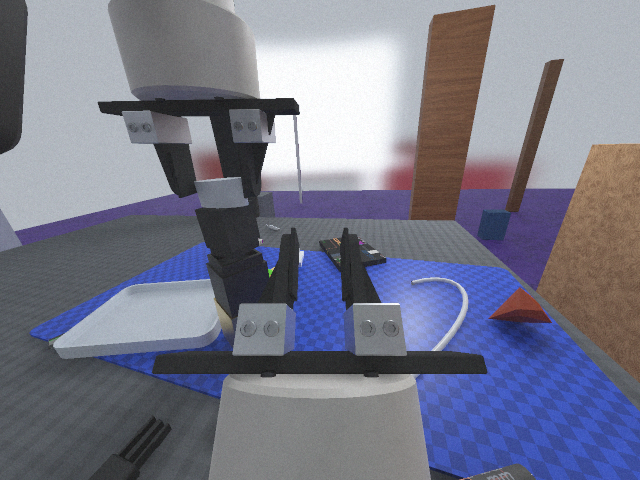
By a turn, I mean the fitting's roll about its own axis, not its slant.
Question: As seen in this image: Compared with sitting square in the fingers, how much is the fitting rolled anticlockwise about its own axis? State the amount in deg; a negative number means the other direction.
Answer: -26
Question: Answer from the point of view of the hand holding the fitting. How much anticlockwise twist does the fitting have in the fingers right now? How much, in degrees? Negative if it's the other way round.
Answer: -26
